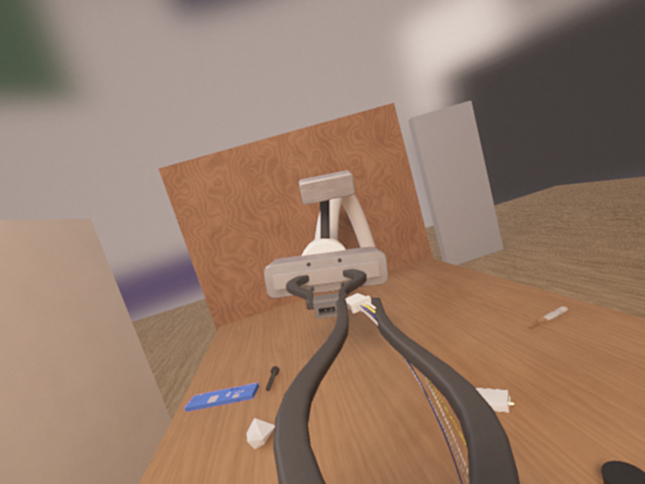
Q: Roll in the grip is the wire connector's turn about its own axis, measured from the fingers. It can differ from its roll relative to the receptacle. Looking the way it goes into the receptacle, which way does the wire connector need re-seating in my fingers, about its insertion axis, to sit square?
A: Clockwise
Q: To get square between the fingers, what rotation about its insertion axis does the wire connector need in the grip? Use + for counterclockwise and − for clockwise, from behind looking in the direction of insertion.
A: -16°
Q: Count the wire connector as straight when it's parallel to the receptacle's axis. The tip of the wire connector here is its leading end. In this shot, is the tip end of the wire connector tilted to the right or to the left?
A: It's tilted to the left.
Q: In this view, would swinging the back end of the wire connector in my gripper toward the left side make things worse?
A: No
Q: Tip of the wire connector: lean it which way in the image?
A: Right
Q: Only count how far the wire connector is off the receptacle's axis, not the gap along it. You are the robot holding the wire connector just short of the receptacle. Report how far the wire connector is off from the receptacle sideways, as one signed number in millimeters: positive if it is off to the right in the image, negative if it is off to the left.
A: +16.2 mm
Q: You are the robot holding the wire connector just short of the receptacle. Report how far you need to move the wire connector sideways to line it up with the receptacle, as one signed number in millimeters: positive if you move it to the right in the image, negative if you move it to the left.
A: -16.2 mm
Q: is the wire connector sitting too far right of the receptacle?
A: yes
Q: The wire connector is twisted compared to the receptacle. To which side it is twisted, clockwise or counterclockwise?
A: Counterclockwise
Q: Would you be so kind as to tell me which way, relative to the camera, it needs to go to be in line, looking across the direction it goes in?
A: Away from the camera
